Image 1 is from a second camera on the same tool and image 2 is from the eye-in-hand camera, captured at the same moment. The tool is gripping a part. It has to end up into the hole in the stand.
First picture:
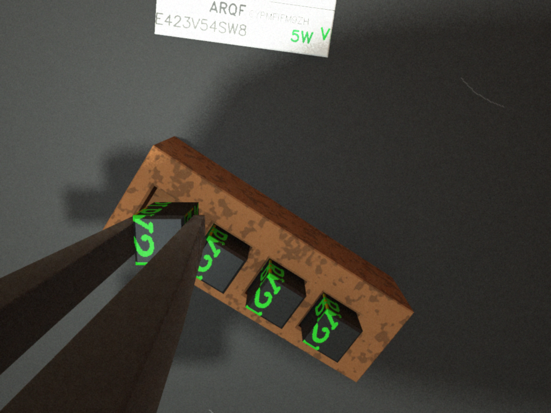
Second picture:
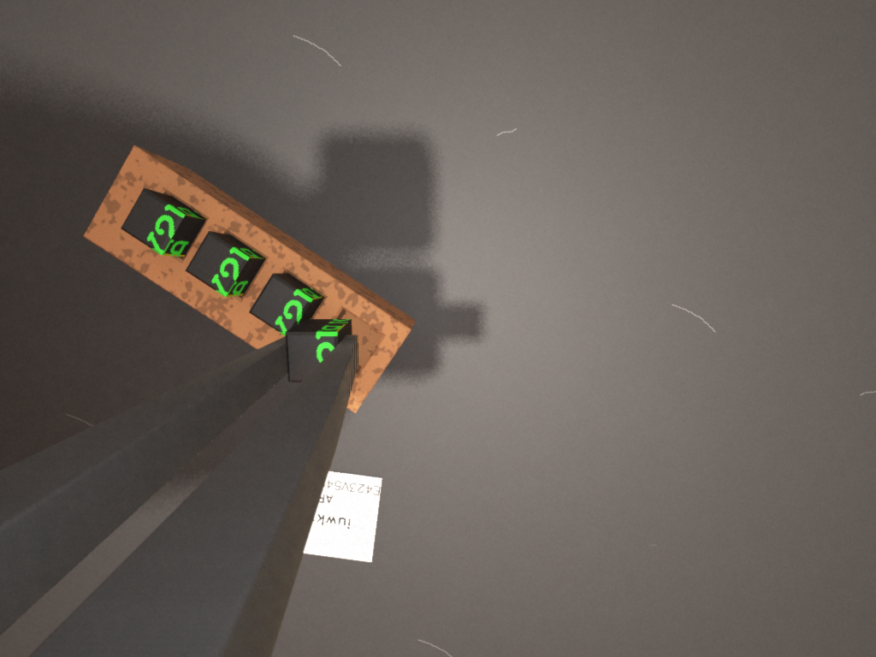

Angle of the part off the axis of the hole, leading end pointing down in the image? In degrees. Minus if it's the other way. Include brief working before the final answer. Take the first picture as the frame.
Leading end at (177, 223)
20 mm back along its center line: (161, 239)
If it were straight, that would be at (162, 243)
The difference has a component of 4.6 px up in the image
At about 3.41 px/mm, that's 4.6 / 3.41 = 1.3 mm
Its rear end leans asin(1.3 / 20) = 4° that way, so its leading end points down in the image
So: 4

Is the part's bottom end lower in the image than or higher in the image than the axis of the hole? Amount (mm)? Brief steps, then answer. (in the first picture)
Leading end at (177, 223), hole at (162, 218)
Gap along the axis ≈ 2.3 mm
Pushed straight in, it lands at (179, 221)
Its miss has a component of 2.7 px down in the image
Scale that way ≈ 2.94 px/mm
Offset = 2.7 / 2.94 = 0.9 mm
So: 0.9 mm lower

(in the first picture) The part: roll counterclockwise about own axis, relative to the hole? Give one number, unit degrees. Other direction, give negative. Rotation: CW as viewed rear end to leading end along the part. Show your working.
Across its leading end, its midline runs from (177, 204) to (178, 241)
Matched to the hole, that would run from (187, 207) to (167, 238)
So it's rolled about 34° counterclockwise
So: 34

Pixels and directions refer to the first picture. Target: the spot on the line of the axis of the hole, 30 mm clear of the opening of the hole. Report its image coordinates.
(133, 250)

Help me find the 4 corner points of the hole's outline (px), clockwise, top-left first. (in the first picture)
(153, 186), (194, 212), (170, 249), (130, 224)

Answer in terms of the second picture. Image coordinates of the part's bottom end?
(330, 340)

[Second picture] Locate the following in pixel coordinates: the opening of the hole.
(349, 342)

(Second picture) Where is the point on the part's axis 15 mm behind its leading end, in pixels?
(318, 351)

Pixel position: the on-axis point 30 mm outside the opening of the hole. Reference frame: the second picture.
(326, 359)

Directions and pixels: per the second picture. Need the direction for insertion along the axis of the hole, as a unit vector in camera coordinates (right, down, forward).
[0.02, -0.12, 0.99]

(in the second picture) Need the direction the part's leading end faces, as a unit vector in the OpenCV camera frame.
[0.01, -0.18, 0.98]

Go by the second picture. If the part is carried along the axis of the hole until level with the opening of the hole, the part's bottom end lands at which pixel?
(332, 339)

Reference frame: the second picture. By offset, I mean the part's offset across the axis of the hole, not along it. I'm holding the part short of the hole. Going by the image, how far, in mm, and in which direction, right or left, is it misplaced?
5.5 mm, left

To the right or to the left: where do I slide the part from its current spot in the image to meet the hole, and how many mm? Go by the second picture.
To the right, 5.5 mm
